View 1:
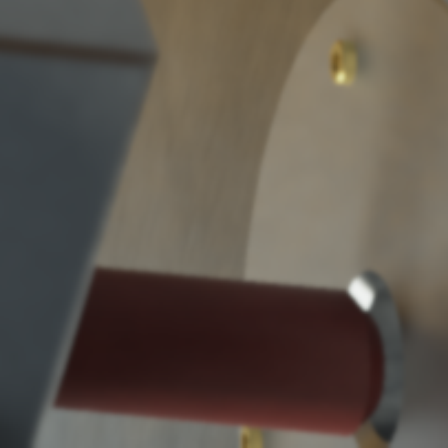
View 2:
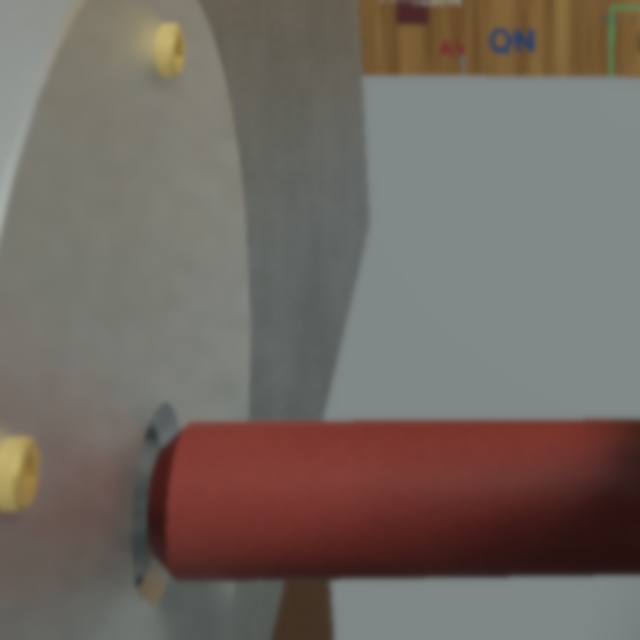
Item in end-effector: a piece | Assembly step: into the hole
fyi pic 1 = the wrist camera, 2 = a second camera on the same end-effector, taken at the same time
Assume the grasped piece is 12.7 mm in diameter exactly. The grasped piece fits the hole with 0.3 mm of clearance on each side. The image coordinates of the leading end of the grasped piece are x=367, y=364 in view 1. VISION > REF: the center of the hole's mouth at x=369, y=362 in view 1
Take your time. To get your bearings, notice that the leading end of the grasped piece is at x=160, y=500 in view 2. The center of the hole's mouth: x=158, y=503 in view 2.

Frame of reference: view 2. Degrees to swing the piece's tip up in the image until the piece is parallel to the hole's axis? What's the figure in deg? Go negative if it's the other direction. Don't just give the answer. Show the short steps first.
Tip at x=160, y=500
30 mm back along its center line: x=531, y=497
If it were straight, that would be at x=531, y=495
The difference has a component of 1.7 px down in the image
At about 12.49 px/mm, that's 1.7 / 12.49 = 0.1 mm
Its tail end leans asin(0.1 / 30) = 0° that way
Answer: 0
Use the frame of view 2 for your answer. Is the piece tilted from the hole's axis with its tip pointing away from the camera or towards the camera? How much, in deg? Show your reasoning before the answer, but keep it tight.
If it were straight, the piece would be seen about 77° from end-on
It's seen about 77° from end-on
Its tail end leans 77 - 77 = 0°
Answer: 0°
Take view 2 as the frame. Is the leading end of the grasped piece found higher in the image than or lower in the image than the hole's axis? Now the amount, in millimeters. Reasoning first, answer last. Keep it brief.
Tip at x=160, y=500, hole at x=158, y=503
Gap along the axis ≈ 0.2 mm
Pushed straight in, it lands at x=158, y=500
Its miss has a component of 2.1 px up in the image
Scale that way ≈ 12.78 px/mm
Offset = 2.1 / 12.78 = 0.2 mm
Answer: higher, 0.2 mm
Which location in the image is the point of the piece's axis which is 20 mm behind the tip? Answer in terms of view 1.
x=143, y=342
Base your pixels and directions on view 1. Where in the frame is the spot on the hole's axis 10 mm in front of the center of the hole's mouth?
x=257, y=352
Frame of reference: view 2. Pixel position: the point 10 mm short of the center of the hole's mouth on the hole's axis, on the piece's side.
x=283, y=501
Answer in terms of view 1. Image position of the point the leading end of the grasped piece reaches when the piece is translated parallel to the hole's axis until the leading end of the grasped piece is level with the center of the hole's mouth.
x=369, y=364
